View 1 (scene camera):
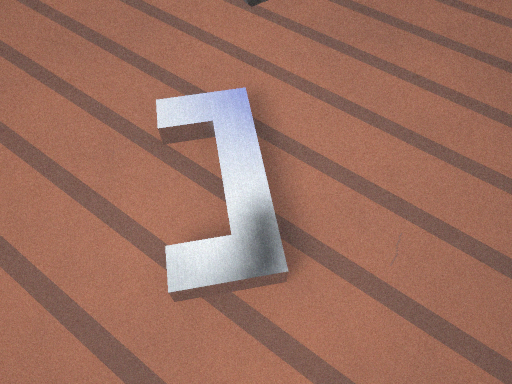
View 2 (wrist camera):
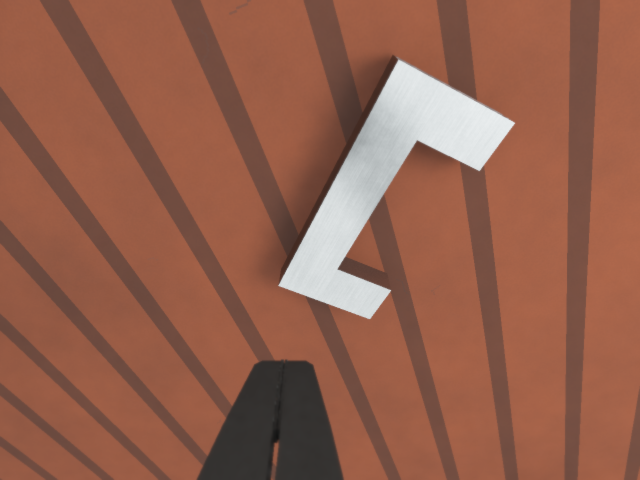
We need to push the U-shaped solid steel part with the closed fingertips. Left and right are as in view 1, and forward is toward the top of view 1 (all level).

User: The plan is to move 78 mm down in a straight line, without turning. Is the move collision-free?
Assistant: No.
